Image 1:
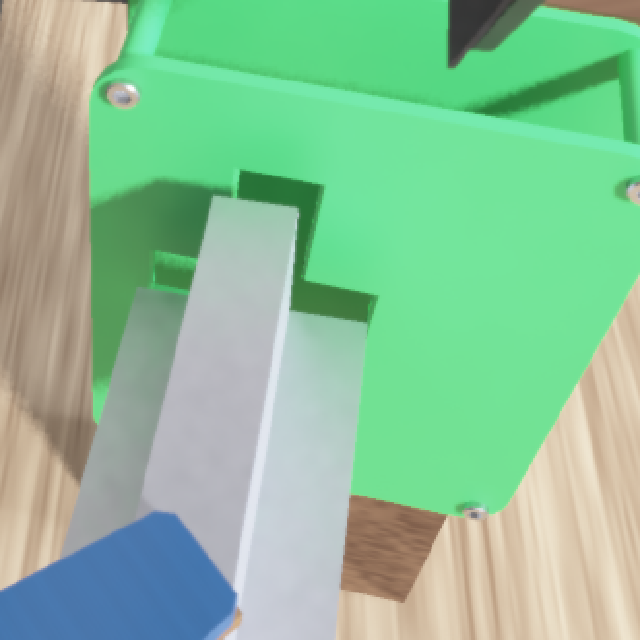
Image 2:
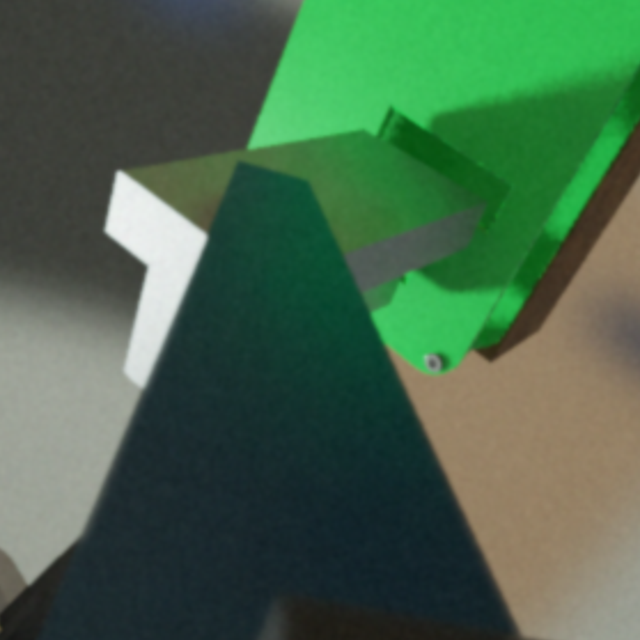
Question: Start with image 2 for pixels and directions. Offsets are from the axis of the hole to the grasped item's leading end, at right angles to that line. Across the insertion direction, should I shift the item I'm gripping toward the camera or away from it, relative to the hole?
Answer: I should shift it toward the camera.
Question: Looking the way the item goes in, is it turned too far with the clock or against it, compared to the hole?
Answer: Against it
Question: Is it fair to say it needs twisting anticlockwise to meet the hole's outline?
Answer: No
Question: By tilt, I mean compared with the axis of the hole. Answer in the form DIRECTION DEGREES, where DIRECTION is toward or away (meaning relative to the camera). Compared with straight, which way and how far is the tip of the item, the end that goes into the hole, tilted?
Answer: toward 2
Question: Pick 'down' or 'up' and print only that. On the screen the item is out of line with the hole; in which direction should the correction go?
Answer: up
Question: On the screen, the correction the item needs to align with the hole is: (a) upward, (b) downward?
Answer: (a) upward
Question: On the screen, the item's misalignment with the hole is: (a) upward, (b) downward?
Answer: (b) downward
